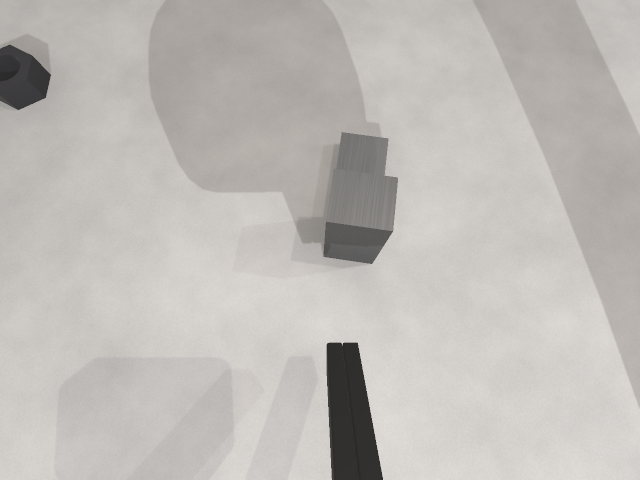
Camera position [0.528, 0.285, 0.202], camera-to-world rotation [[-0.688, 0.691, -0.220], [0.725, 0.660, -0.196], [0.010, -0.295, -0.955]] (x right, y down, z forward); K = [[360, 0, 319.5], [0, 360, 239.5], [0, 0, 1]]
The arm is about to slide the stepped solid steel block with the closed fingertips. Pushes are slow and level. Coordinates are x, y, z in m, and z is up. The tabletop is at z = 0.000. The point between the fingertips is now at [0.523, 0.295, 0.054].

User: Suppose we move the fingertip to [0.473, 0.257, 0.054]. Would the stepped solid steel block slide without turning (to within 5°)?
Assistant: Yes.
